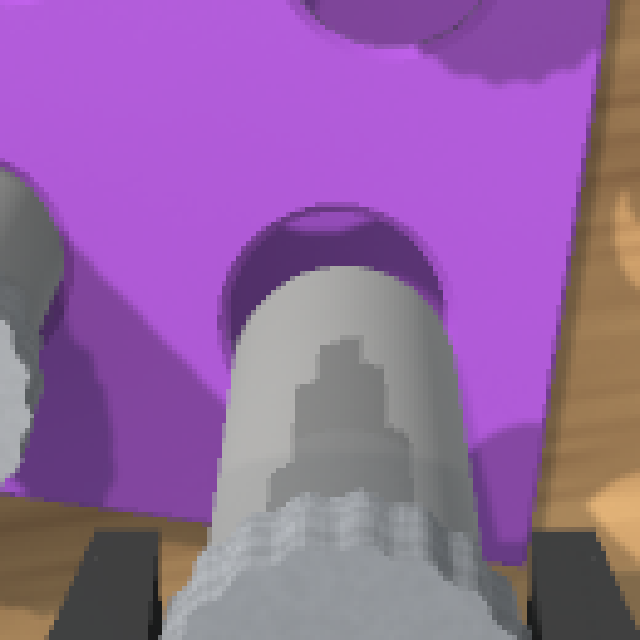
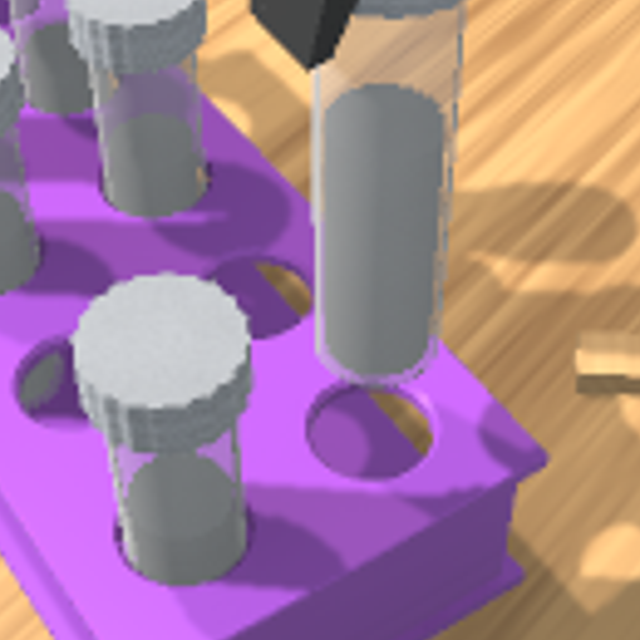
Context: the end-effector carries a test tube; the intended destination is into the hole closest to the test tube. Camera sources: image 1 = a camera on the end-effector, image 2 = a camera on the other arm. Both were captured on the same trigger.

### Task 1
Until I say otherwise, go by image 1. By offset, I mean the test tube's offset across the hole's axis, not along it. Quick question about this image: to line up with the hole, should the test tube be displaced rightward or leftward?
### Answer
It should be displaced leftward.

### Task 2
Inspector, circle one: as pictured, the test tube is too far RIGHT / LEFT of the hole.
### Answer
Right

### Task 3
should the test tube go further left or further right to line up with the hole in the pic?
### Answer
further left
